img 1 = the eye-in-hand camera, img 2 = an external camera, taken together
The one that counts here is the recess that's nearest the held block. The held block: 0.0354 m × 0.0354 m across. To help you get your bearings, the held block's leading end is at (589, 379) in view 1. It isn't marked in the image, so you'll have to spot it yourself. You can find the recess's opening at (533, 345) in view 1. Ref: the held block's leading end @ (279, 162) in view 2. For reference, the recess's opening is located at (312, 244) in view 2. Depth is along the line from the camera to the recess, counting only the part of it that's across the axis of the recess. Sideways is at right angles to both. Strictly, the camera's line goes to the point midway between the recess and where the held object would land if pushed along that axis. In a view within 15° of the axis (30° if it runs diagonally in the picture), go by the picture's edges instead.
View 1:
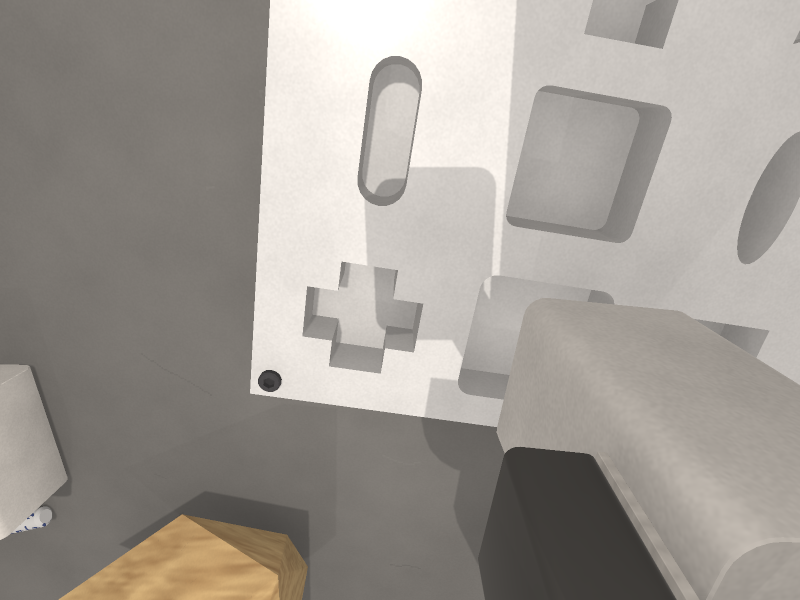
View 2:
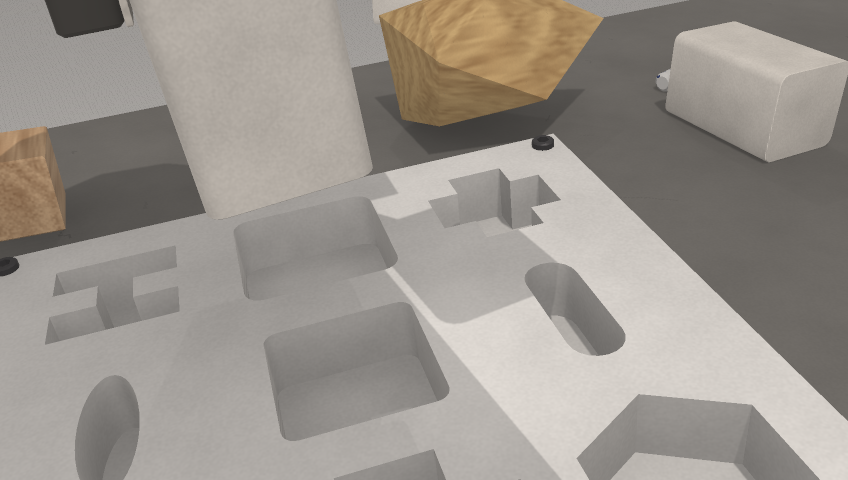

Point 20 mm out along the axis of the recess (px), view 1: (556, 384)
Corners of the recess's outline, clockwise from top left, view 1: (483, 272), (619, 293), (577, 409), (455, 392)
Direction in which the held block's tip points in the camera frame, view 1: [-0.06, -0.37, 0.93]
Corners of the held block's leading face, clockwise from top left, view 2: (193, 152), (338, 110), (377, 173), (208, 224)
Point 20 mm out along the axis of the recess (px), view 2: (296, 172)
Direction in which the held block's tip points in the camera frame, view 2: [0.16, 0.82, 0.56]
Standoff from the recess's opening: 26 mm
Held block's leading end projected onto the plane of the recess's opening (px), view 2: (301, 259)
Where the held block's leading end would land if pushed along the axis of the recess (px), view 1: (551, 329)
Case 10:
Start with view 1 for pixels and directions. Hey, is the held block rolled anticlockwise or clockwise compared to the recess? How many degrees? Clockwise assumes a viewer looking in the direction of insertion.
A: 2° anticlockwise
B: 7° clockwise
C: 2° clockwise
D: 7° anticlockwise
A
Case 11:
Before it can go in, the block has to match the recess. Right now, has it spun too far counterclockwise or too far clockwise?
counterclockwise
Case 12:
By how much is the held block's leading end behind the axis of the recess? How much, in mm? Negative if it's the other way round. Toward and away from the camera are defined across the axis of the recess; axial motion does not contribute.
-1
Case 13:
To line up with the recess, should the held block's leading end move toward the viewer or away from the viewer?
Away
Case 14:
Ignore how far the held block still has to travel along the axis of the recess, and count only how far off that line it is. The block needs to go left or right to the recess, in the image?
Left
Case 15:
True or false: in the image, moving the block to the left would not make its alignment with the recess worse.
True
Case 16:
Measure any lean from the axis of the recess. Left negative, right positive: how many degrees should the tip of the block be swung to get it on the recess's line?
2°
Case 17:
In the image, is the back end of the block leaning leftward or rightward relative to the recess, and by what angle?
Rightward, 2°
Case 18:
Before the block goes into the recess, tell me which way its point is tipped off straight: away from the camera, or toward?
Toward
